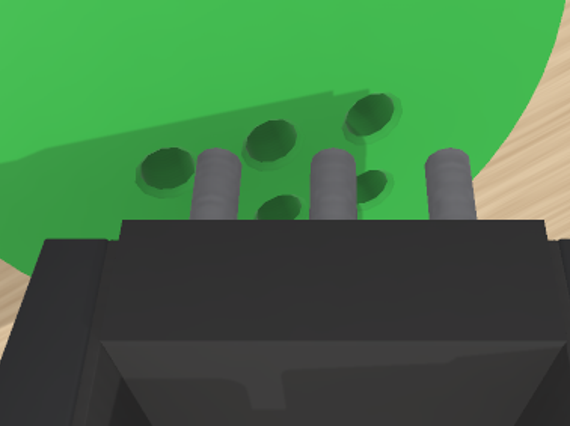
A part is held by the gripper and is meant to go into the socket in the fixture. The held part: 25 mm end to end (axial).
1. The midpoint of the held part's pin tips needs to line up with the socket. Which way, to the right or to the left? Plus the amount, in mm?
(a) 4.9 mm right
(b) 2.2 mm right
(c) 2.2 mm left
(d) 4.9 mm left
d
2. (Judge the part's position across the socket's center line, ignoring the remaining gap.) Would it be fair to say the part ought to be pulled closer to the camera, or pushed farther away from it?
pushed
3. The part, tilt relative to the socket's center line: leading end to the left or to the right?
right
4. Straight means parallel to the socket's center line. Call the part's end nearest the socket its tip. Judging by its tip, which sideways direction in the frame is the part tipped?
Right
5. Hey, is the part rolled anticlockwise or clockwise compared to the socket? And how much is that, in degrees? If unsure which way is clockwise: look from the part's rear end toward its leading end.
0°
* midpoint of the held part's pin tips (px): (333, 202)
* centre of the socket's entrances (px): (277, 183)
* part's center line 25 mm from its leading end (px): (333, 404)
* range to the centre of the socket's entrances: 8.4 cm
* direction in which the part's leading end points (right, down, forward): [0.00, -0.88, 0.48]
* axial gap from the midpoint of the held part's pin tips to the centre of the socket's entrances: 7.5 mm
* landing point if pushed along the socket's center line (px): (311, 156)
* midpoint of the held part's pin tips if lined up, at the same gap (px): (297, 229)
